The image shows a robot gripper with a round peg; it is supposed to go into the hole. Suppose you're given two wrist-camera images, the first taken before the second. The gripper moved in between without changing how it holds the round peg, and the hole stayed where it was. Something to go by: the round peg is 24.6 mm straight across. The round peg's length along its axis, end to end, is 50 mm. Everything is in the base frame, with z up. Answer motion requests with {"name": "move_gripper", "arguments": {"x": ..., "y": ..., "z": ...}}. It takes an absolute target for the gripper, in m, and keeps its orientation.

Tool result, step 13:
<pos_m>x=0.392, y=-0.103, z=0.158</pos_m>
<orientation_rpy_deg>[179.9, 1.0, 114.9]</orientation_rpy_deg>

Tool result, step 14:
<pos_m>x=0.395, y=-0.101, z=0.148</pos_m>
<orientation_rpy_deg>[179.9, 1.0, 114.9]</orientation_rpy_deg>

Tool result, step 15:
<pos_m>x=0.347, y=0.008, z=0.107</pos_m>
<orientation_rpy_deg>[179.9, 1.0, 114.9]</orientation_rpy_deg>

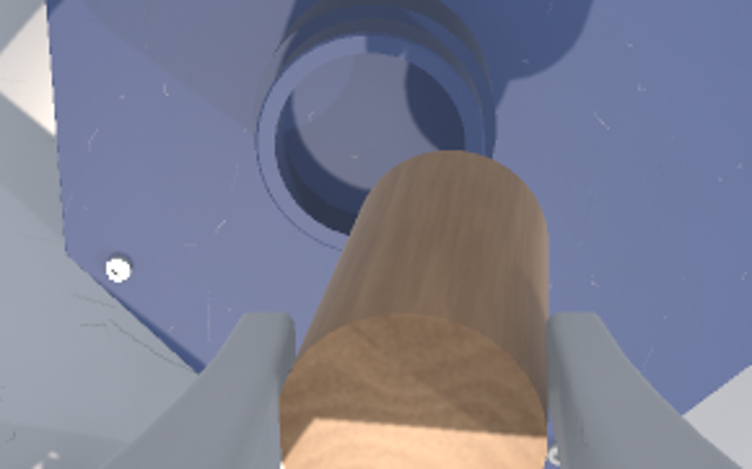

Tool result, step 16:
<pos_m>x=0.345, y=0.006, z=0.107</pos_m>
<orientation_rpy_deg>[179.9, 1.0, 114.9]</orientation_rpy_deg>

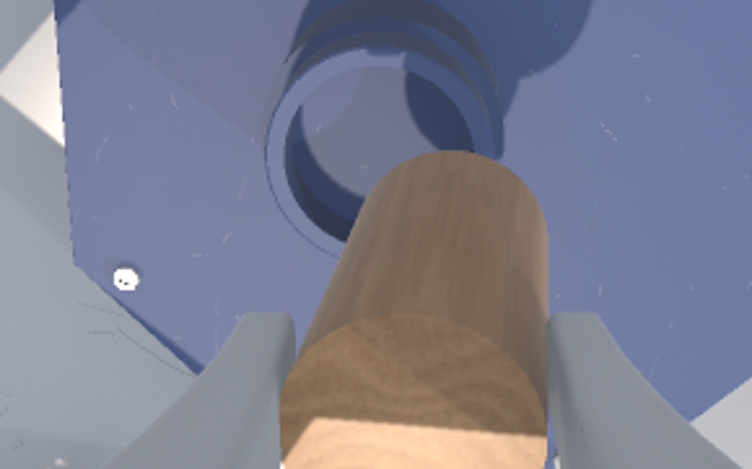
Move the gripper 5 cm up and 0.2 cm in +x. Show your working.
Now at x=0.345, y=0.006, z=0.107
Move by x=0.002, y=0.000, z=0.050
x: 0.345 + 0.002 = 0.347
y: 0.006 + 0.000 = 0.006
z: 0.107 + 0.050 = 0.157
=> {"name": "move_gripper", "arguments": {"x": 0.347, "y": 0.006, "z": 0.157}}

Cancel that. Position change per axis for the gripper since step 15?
x=-0.002, y=-0.002, z=0.000
